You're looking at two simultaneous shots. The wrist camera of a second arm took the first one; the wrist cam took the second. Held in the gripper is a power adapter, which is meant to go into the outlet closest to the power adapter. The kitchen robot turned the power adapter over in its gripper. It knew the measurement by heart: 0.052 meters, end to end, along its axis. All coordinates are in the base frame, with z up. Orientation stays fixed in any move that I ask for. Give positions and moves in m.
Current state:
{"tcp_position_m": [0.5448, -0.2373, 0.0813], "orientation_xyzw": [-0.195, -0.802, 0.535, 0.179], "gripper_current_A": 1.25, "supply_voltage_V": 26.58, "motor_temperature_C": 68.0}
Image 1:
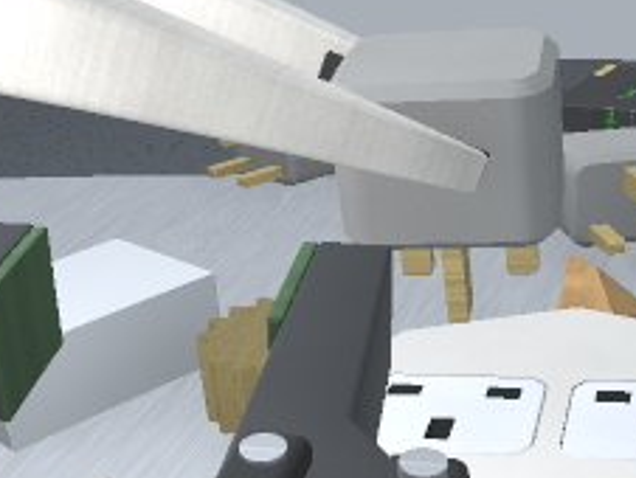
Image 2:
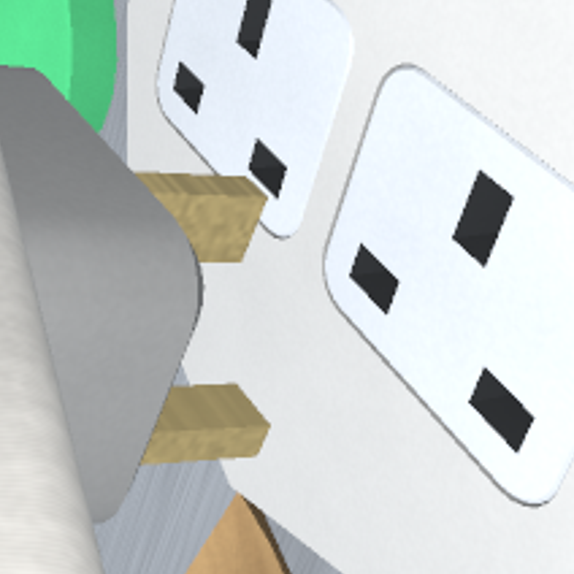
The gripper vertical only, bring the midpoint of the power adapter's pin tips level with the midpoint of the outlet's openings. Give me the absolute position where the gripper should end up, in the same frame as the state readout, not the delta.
[0.5448, -0.2373, 0.0547]
